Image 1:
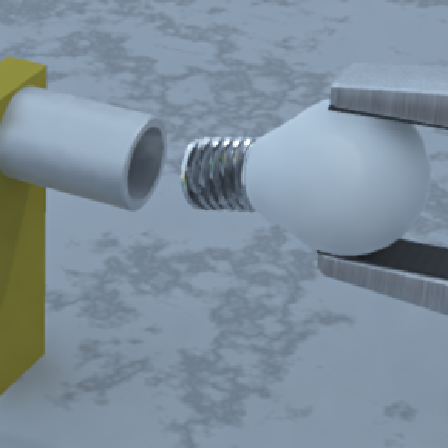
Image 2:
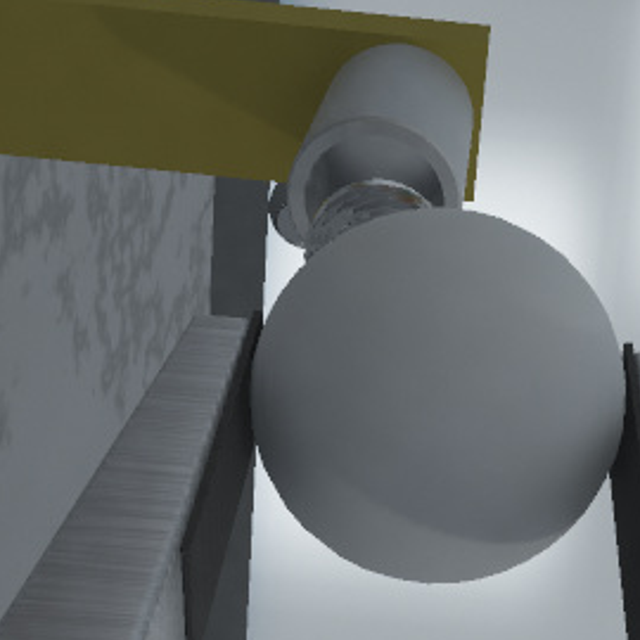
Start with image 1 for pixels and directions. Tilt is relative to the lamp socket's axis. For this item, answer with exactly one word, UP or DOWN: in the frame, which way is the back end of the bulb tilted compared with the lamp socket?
UP

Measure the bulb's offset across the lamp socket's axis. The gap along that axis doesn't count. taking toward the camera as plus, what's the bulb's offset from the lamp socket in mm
+1.2 mm

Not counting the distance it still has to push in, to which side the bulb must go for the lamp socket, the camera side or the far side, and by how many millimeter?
To the far side, 1.2 mm.

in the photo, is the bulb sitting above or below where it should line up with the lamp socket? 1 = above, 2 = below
1

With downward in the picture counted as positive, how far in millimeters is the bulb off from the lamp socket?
-1.0 mm

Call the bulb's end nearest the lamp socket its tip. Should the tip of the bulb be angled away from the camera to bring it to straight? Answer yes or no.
no

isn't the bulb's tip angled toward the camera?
no
